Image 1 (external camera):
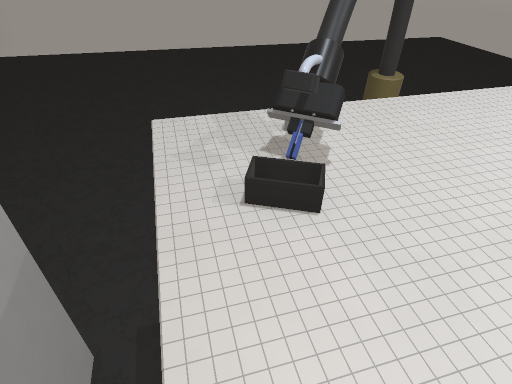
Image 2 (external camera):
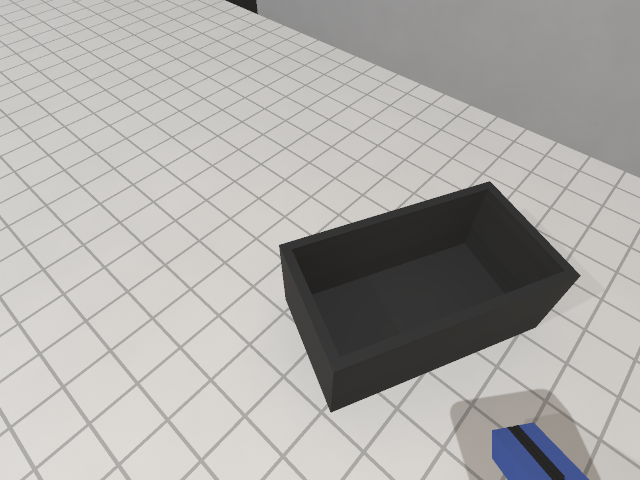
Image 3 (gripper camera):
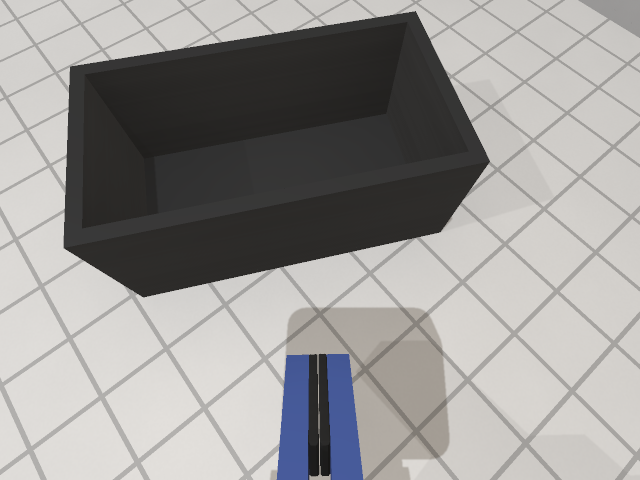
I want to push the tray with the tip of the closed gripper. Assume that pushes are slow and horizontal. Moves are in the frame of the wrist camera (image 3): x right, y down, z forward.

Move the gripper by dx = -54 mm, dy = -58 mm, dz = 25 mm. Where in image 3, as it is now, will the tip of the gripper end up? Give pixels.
(144, 154)

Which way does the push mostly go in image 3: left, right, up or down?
up

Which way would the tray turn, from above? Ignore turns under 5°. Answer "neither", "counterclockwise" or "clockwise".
clockwise

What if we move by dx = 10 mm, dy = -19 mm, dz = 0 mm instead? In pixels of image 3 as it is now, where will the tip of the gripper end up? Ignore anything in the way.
(360, 290)

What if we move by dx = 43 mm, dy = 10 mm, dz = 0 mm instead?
(496, 411)

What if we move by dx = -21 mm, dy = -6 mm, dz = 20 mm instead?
(246, 324)

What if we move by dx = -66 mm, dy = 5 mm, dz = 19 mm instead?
(90, 365)

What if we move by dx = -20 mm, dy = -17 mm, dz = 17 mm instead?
(248, 288)

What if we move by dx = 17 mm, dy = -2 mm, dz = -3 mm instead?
(391, 364)
